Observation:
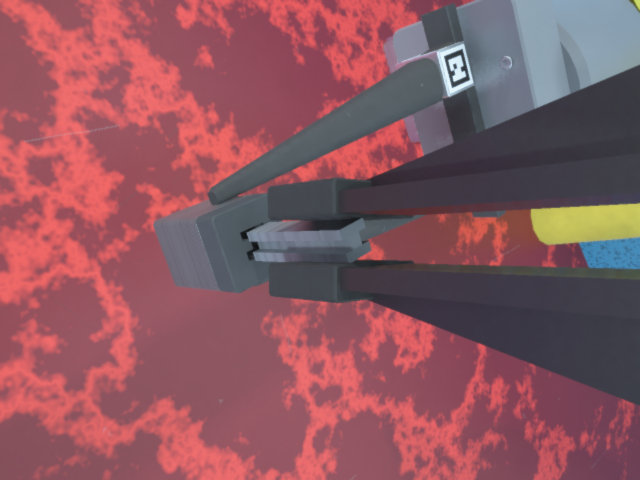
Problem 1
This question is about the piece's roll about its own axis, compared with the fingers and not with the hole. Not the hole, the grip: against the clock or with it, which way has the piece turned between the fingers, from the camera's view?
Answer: against
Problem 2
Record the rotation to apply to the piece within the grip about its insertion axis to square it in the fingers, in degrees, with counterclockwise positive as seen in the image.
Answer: -21°
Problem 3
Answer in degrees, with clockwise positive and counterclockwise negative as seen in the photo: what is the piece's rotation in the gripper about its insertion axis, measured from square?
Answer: -21°
